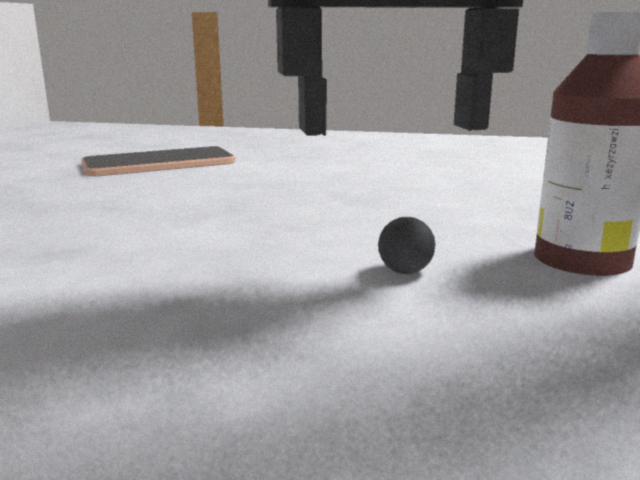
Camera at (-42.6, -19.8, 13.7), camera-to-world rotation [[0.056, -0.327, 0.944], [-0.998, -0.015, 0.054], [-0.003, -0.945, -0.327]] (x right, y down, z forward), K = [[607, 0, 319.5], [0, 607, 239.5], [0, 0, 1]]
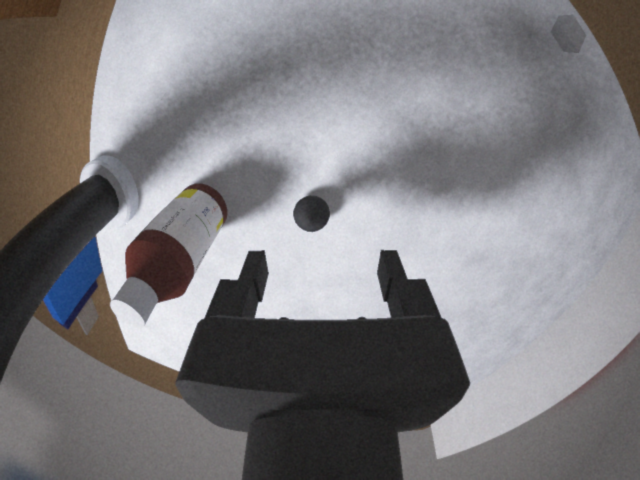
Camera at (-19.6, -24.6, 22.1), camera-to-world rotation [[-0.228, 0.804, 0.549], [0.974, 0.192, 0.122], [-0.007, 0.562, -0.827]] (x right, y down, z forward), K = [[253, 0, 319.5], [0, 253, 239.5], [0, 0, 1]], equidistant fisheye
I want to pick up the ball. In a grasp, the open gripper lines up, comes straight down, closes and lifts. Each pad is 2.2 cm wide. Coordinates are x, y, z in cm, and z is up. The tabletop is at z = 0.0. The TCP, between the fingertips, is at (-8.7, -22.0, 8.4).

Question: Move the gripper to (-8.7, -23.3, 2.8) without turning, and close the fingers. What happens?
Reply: It slips out of the fingers as they lift.
